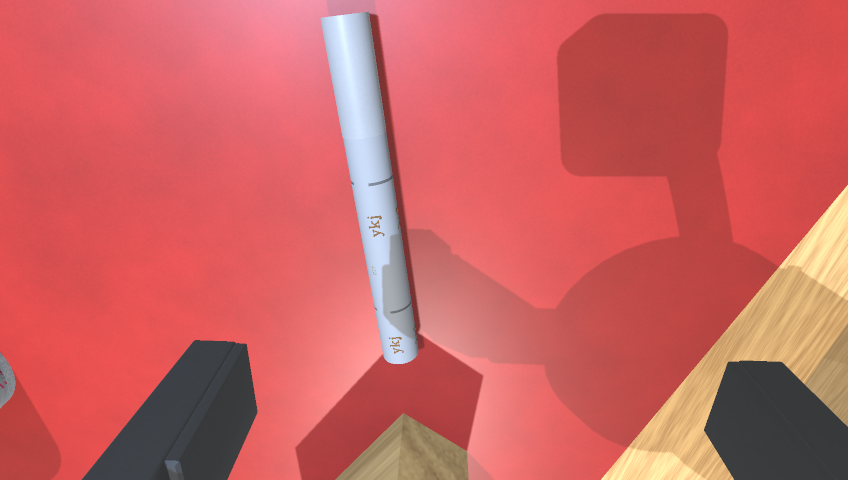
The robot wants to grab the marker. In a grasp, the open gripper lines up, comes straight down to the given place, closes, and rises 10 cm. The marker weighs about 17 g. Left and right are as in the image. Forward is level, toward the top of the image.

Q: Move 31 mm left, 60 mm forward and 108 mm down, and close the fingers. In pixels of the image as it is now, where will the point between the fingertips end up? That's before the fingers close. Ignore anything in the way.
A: (375, 23)

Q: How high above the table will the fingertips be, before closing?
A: 8 mm

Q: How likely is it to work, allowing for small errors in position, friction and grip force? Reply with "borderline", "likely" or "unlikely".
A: likely

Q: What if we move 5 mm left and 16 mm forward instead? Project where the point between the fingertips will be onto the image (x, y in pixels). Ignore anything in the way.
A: (457, 316)

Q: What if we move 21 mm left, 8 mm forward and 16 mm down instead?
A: (377, 305)

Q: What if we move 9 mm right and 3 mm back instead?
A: (527, 400)

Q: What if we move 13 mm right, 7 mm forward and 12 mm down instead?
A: (542, 320)

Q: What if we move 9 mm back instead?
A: (479, 421)

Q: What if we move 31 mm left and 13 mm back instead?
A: (324, 432)

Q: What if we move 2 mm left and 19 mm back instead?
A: (469, 459)
